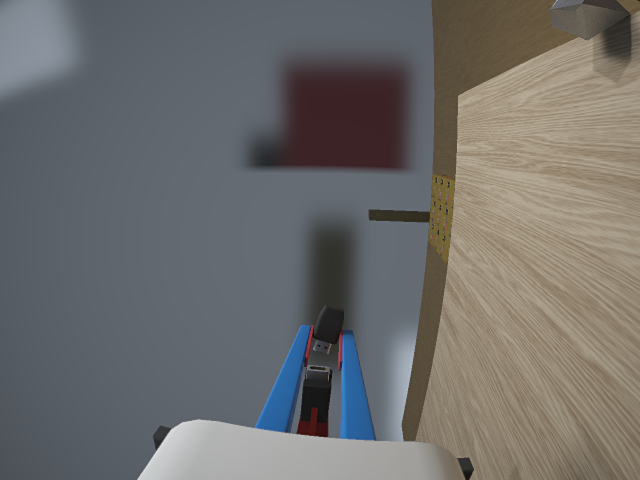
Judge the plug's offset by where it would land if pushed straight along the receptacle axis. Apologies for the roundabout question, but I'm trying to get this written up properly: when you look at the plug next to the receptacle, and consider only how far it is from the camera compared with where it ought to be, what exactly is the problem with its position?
It's too far from the camera

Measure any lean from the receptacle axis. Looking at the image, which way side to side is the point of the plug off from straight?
Left

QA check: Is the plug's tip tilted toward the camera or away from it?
The tip is tilted 7° toward the camera.

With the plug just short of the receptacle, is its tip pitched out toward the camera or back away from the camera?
Out toward the camera
